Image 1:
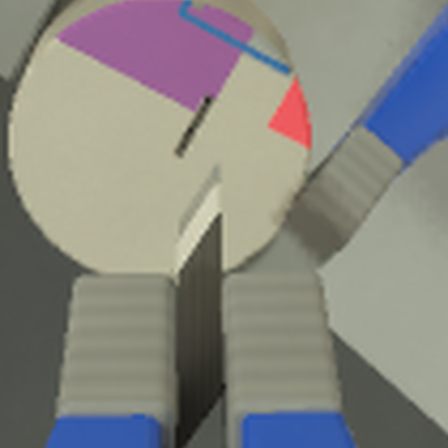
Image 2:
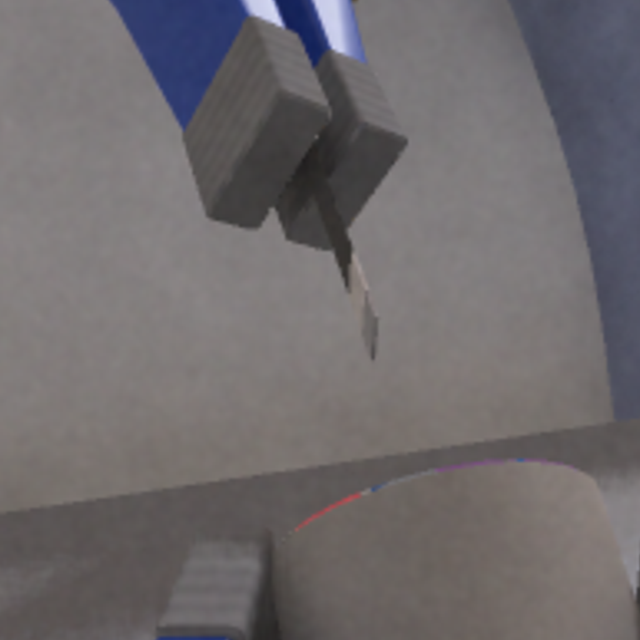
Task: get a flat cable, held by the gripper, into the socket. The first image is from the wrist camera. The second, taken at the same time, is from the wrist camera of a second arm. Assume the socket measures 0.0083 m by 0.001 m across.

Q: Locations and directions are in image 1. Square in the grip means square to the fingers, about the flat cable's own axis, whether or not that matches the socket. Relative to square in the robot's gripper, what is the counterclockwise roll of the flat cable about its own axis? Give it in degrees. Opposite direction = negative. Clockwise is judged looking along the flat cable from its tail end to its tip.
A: -30
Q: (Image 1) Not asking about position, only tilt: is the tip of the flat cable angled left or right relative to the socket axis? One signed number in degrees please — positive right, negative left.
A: +1
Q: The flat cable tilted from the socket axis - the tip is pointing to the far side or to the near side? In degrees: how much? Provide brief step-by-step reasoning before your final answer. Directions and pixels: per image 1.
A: If it were straight, the flat cable would be seen about 20° from end-on
It's seen about 28° from end-on
Its tail end leans 28 - 20 = 8° to the far side, so its tip points to the near side
Answer: 8° to the near side
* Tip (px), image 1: [199, 194]
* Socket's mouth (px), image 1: [194, 127]
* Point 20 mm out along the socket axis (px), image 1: [197, 185]
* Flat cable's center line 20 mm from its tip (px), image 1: [199, 300]
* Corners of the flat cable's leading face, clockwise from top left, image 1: [215, 163], [220, 165], [182, 223], [178, 221]
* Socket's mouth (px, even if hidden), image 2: [421, 521]
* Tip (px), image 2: [374, 339]
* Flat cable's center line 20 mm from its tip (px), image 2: [331, 217]
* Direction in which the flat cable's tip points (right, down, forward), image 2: [0.31, 0.80, -0.51]
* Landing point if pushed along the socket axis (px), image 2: [420, 521]
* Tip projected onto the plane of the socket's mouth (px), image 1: [195, 127]
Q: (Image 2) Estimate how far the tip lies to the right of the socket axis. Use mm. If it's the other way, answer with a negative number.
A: -0.1
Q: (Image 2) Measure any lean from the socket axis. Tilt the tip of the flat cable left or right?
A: Left
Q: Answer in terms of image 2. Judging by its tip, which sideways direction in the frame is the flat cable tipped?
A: Right
